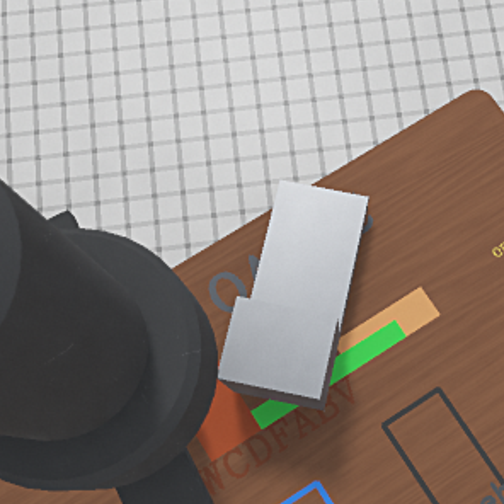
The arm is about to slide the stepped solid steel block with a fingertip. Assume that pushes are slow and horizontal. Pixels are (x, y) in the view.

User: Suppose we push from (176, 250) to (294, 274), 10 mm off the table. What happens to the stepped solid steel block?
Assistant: It slides, and turns clockwise by about 25° (seen from above).
